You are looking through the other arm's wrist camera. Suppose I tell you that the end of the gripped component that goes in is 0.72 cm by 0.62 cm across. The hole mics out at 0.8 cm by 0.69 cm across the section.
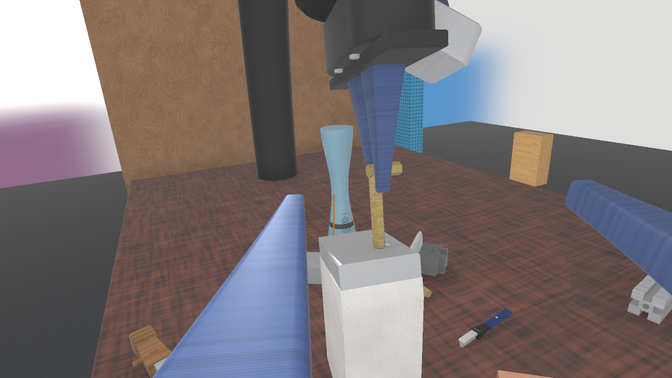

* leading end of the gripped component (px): (379, 247)
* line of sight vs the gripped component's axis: 72 deg
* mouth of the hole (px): (382, 245)

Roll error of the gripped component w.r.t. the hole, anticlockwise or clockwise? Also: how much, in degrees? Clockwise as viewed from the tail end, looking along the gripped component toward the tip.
Hard to tell from this view: somewhere between 4 deg anticlockwise and 38 deg anticlockwise. A closer look or another angle would help.

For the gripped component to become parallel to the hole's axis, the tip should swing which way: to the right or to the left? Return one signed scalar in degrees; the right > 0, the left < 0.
1
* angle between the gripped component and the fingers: 0 deg

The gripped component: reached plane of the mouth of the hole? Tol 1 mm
yes
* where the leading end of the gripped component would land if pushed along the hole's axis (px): (379, 247)
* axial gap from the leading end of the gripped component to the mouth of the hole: 0 mm

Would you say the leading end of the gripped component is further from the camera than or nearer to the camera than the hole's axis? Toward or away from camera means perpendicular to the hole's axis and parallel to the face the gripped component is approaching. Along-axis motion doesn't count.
nearer

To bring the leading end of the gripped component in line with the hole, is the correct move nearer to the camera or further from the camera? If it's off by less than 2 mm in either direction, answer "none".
further
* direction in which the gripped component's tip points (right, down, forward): [0.08, 0.99, 0.15]
